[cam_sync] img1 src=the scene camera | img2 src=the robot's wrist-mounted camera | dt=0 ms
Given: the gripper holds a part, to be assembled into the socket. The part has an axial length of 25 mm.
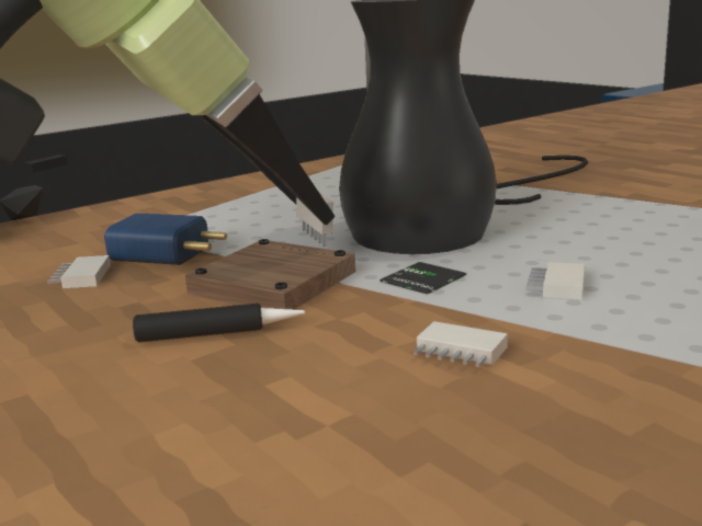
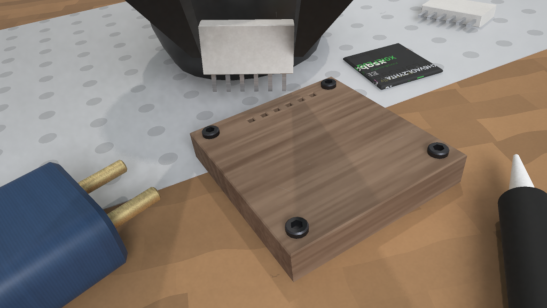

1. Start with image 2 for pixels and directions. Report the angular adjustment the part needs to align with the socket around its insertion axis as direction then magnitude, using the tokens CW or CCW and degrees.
CCW 30.3

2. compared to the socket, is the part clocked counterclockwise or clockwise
clockwise

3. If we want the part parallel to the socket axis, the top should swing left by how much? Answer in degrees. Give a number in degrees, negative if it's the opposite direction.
5.5

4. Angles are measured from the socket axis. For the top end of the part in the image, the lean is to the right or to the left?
right

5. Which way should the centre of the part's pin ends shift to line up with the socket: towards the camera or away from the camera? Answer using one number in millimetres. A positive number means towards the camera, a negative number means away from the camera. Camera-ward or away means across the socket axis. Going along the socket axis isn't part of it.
11.7

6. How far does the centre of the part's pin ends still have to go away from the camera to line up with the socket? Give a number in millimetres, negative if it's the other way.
-11.7

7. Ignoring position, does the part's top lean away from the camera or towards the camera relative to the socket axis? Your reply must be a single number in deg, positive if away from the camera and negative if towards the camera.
2.9

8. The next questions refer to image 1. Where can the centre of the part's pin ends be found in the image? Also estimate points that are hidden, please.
(313, 238)

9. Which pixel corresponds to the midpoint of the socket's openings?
(304, 250)

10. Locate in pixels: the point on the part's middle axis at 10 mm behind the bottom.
(314, 220)

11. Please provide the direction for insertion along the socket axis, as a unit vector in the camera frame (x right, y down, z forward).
[0.05, 0.94, 0.33]

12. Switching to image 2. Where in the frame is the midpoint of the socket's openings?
(282, 106)

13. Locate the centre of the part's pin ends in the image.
(249, 90)

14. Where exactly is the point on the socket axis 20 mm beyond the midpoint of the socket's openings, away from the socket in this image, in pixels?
(277, 53)

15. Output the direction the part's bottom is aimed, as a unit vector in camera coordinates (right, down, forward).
[0.01, 0.82, 0.58]

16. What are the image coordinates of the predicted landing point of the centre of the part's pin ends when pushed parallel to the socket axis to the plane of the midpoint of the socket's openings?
(250, 94)

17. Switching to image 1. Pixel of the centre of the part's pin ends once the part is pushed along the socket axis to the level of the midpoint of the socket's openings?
(313, 240)

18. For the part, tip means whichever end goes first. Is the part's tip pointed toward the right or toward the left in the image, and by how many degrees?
Toward the left, 5.1°

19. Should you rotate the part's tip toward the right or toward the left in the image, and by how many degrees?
Toward the right, 5.1°
